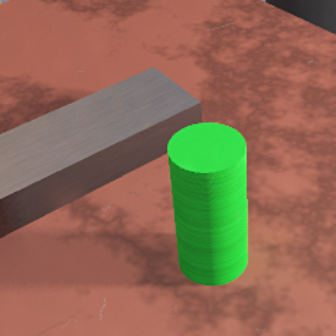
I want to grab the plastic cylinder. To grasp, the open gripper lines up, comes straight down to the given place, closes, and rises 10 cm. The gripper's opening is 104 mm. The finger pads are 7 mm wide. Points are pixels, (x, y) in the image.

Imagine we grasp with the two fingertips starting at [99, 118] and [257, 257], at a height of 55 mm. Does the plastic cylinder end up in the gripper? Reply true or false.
false
